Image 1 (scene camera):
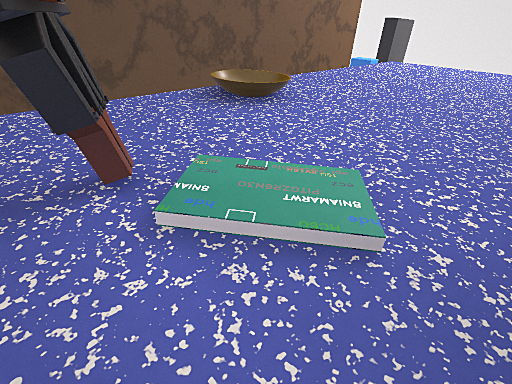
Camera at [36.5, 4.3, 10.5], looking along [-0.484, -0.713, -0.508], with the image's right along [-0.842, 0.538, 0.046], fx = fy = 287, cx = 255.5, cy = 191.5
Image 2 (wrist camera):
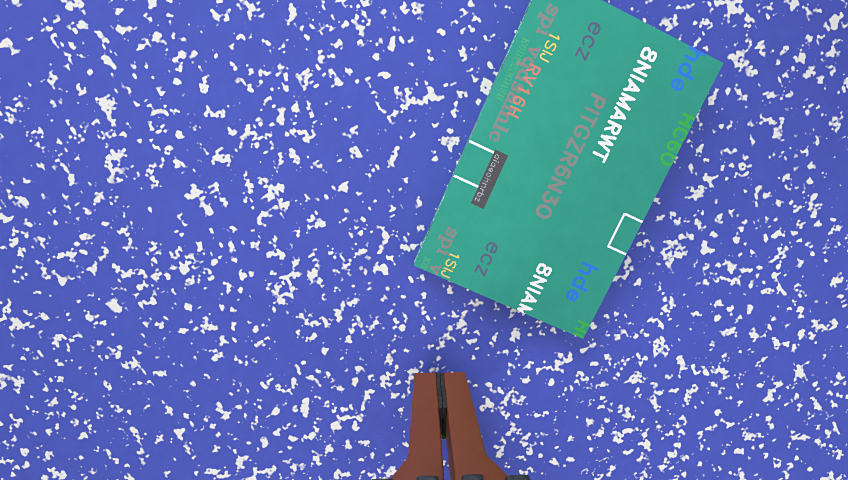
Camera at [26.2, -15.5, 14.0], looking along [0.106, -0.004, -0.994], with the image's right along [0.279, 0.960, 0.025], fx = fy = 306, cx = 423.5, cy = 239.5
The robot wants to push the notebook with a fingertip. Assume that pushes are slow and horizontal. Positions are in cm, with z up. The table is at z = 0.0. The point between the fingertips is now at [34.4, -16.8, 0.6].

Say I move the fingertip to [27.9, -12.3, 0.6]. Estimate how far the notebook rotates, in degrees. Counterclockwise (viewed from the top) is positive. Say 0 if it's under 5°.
-6

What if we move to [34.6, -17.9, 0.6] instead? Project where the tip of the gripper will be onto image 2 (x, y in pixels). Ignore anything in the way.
[416, 398]
